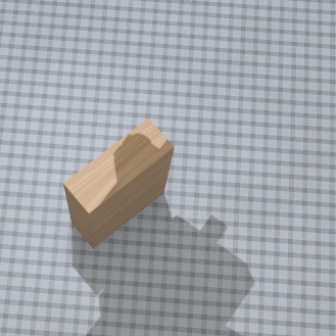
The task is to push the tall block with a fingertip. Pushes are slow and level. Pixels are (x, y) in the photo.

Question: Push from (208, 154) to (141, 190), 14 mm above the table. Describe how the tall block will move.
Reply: It slides along with almost no turn.
